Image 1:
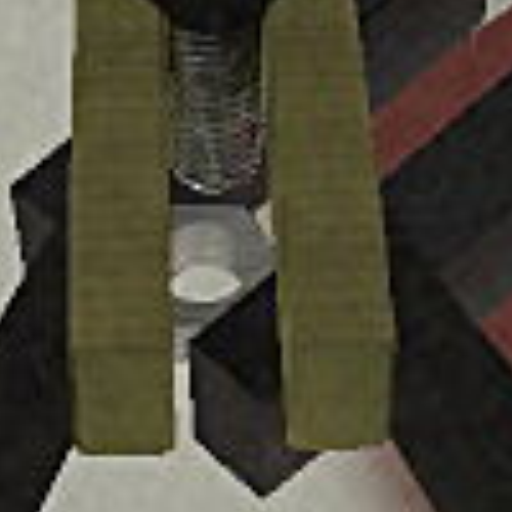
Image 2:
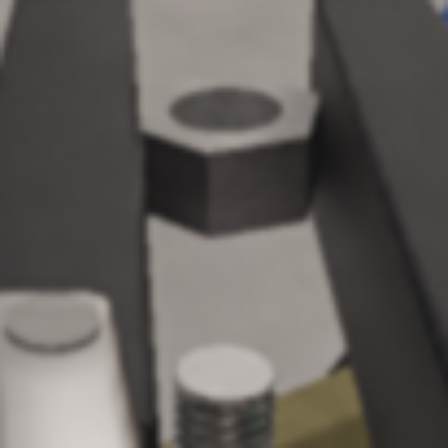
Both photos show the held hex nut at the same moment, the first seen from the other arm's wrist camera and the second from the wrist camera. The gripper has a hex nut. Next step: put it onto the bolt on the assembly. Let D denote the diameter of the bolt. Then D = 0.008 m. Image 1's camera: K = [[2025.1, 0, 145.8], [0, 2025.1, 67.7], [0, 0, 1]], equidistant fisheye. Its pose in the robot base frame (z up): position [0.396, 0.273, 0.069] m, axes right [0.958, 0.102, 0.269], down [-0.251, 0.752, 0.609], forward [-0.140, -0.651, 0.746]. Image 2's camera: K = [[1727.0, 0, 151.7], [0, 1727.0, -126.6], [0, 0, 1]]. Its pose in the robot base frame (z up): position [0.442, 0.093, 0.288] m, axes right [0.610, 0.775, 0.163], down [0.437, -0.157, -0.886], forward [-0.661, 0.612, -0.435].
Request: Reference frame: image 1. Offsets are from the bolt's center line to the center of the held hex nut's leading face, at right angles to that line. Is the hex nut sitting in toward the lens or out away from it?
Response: in
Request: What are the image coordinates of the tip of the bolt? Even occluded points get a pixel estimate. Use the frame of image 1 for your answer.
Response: x=214, y=156
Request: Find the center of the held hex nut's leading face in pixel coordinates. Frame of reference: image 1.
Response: x=202, y=262
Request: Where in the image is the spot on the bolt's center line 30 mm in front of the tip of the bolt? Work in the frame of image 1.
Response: x=217, y=352
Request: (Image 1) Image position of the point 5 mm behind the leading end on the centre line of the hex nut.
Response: x=201, y=292
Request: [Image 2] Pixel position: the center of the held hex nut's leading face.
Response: x=226, y=195
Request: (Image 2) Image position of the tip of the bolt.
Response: x=224, y=371
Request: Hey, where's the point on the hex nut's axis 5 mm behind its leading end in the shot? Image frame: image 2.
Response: x=225, y=132
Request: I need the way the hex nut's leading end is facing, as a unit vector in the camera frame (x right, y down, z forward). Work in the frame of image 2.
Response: [0.03, 0.96, 0.27]
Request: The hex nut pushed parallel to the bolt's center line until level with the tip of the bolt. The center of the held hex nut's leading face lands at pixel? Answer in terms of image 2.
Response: x=222, y=360
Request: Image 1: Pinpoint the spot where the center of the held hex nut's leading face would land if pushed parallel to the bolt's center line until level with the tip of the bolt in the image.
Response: x=200, y=166
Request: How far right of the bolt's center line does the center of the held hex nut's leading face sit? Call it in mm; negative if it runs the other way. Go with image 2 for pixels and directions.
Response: -0.2
